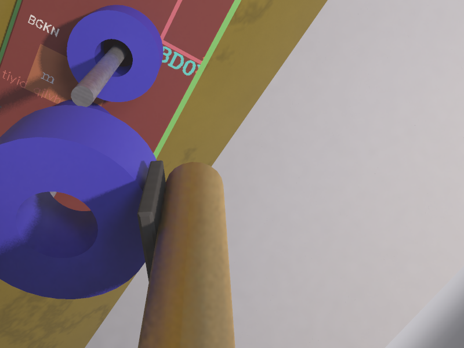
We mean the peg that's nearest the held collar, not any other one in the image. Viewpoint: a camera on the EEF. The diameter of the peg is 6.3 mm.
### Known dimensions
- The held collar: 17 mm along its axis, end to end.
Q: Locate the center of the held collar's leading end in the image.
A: [80, 182]

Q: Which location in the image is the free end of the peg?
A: [82, 96]

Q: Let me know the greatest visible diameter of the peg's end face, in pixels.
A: 23 px

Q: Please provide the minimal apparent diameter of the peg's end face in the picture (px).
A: 20 px

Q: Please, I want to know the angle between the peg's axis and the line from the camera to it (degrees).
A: 23°

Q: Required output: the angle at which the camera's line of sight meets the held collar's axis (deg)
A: 32°

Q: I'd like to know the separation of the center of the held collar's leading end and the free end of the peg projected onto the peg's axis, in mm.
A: 39.7 mm

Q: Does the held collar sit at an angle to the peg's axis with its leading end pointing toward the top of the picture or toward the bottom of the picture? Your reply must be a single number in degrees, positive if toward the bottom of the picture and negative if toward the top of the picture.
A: 0

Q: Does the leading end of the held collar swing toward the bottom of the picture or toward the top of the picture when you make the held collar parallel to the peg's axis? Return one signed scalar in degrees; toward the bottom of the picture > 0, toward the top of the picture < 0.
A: 0

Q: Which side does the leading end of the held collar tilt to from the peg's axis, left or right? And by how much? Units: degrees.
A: 0°

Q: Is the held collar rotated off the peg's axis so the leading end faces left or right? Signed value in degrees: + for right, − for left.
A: 0

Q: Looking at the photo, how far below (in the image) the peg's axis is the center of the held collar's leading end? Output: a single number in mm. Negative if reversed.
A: 6.8
